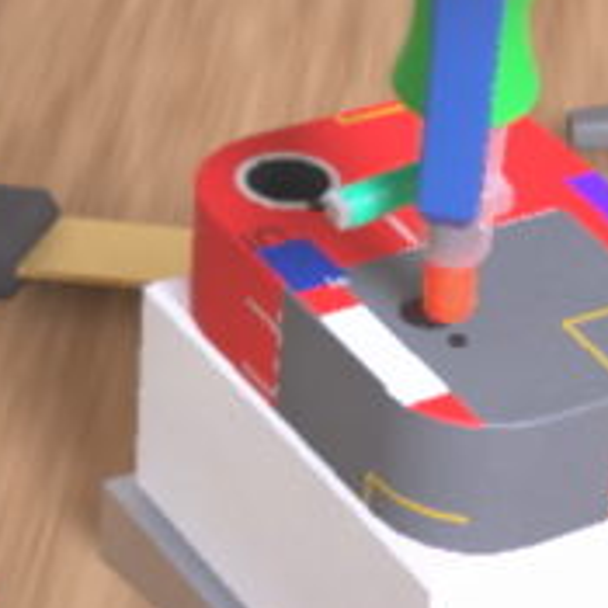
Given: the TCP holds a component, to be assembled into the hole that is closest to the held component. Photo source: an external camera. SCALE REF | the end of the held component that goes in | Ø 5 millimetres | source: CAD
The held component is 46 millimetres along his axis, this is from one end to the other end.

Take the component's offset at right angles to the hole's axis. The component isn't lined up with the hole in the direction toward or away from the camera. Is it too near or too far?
Too near
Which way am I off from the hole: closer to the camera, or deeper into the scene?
Closer to the camera.
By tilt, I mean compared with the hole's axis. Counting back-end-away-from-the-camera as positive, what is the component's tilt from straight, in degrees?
-11.0 degrees
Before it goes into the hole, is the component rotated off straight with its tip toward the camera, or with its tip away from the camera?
It's rotated with its tip away from the camera.
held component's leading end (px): (448, 306)
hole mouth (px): (426, 312)
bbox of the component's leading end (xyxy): [423, 288, 473, 323]
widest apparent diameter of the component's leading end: 50 px
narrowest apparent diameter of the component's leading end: 35 px
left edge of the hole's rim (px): (398, 309)
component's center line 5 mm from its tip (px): (450, 270)
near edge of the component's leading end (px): (446, 323)
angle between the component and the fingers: 11.1°
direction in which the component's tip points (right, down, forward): [-0.07, 0.67, 0.74]
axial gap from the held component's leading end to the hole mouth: 3 mm
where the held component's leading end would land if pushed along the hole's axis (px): (445, 333)
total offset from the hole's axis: 4 mm
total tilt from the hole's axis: 11.1°
